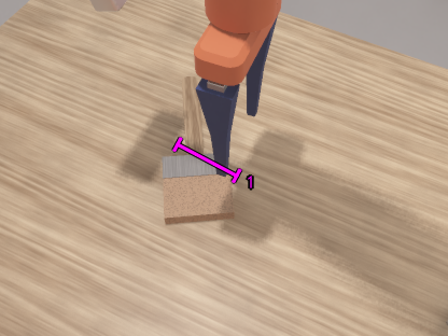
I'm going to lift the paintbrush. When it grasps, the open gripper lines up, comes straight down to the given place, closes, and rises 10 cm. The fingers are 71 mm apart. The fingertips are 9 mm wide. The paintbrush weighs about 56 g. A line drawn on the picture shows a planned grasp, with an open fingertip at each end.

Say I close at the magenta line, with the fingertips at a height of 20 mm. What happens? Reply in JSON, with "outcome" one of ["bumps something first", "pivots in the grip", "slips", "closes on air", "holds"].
{"outcome": "closes on air"}
